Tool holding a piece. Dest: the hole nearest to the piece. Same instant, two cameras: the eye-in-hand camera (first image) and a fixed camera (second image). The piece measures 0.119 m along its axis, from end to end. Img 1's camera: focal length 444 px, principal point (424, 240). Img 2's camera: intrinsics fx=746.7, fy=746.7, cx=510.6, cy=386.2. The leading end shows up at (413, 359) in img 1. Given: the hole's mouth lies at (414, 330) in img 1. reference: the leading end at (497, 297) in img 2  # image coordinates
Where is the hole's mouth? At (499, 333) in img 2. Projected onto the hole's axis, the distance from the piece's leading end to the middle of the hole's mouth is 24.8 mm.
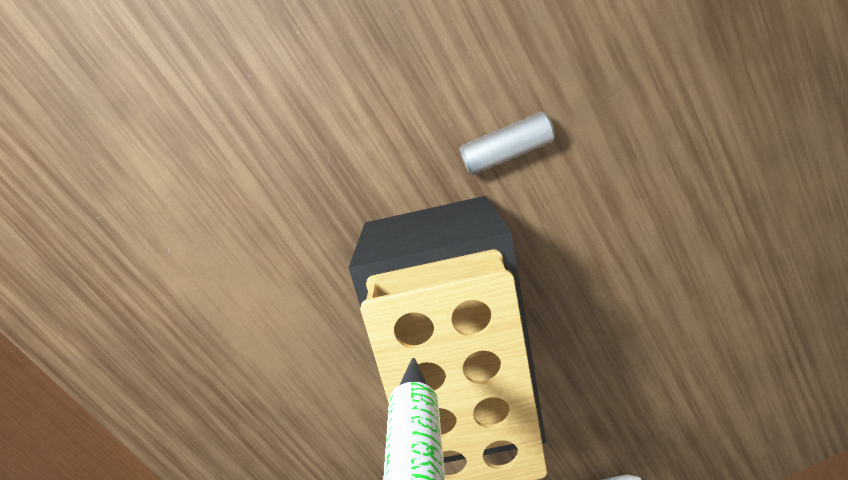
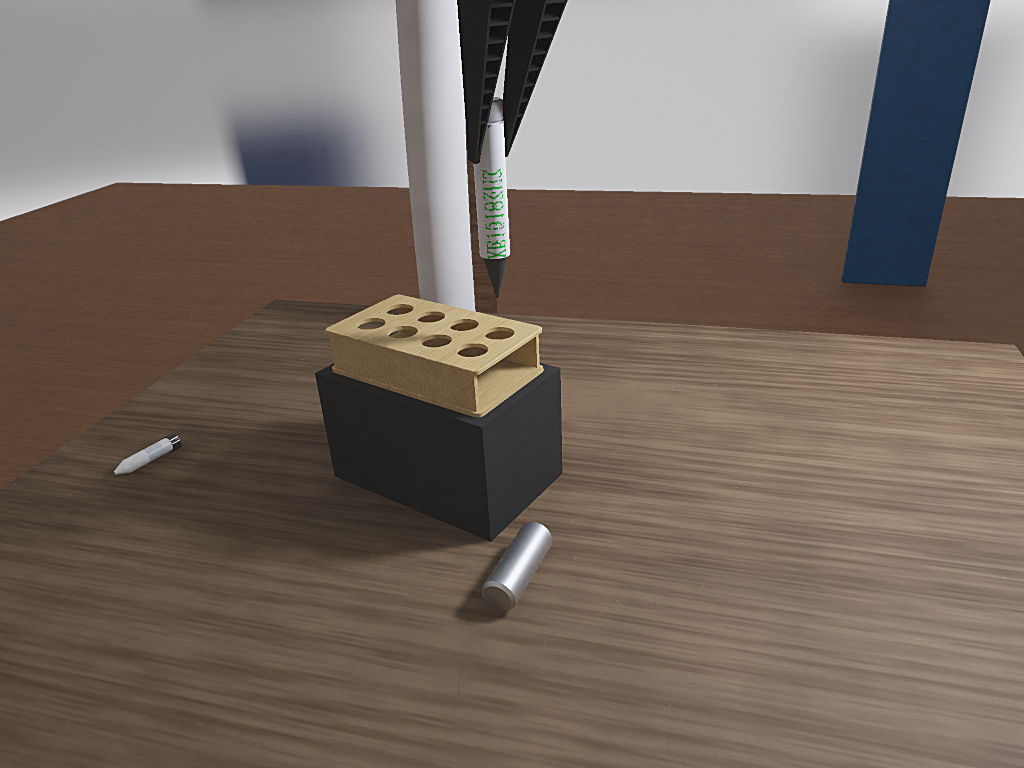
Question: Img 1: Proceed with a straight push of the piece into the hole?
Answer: Yes. It's lined up and straight, so slide it straight in.
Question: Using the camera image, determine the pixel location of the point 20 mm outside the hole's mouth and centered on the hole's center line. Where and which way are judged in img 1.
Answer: (414, 353)
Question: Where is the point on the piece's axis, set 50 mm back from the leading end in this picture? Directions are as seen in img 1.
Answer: (414, 446)
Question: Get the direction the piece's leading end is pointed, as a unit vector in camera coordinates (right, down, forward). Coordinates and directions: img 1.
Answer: [-0.03, -0.32, 0.95]
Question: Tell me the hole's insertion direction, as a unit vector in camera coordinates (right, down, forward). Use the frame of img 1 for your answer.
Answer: [-0.03, -0.32, 0.95]
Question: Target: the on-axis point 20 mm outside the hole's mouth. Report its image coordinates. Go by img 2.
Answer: (497, 304)
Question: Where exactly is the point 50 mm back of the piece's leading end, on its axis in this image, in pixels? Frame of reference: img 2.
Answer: (492, 219)
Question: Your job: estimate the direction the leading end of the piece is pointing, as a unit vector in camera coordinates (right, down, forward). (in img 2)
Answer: [0.05, 0.88, 0.47]
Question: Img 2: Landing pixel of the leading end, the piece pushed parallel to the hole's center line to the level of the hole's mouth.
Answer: (499, 333)
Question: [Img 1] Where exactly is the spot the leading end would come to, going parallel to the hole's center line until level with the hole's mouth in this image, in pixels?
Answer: (413, 330)
